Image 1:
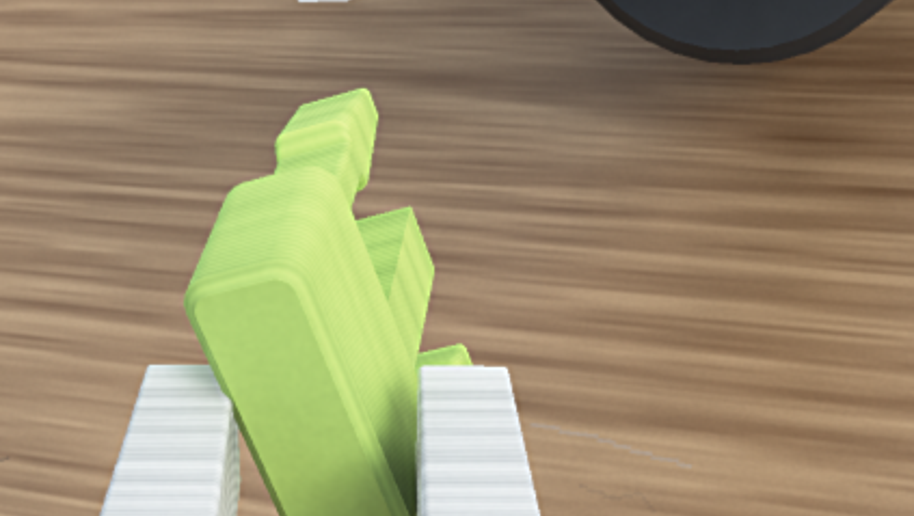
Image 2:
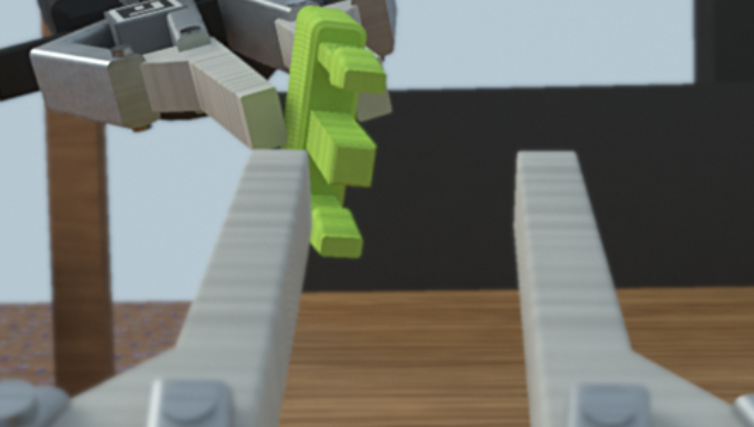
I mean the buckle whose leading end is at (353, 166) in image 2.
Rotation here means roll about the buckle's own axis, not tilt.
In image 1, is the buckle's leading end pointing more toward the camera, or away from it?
Away
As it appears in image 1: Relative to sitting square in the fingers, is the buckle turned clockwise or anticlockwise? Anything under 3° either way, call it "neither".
Anticlockwise
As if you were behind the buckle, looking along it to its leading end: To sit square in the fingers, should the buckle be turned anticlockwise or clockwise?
Clockwise
